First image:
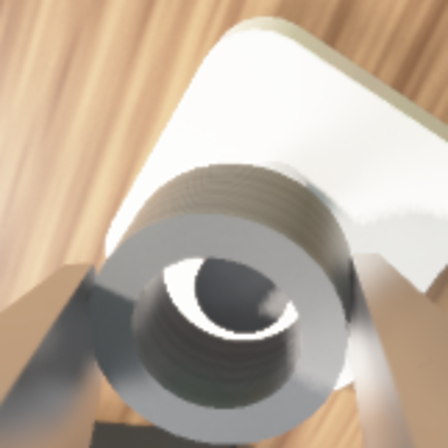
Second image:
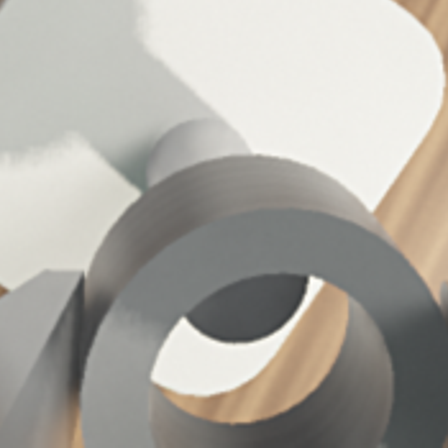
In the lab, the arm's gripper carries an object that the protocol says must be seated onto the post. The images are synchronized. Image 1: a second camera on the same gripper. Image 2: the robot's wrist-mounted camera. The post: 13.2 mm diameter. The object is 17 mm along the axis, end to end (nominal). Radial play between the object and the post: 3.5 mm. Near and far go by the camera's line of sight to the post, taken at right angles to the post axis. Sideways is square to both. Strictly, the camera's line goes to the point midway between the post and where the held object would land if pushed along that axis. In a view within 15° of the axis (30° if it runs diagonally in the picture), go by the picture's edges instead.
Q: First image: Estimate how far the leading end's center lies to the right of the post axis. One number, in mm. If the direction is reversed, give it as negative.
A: -1.2
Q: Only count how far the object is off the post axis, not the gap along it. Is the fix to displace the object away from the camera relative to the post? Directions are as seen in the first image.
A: Yes
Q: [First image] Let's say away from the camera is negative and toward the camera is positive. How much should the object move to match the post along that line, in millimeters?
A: -3.1 mm
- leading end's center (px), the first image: (238, 273)
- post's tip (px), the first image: (241, 291)
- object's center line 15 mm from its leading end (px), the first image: (219, 326)
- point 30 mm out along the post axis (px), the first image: (200, 412)
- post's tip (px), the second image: (242, 275)
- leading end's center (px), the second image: (243, 316)
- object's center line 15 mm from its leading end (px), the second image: (268, 384)
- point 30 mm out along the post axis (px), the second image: (299, 420)
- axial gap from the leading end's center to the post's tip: 1.3 mm
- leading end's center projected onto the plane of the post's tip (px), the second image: (241, 311)
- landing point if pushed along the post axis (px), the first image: (239, 269)
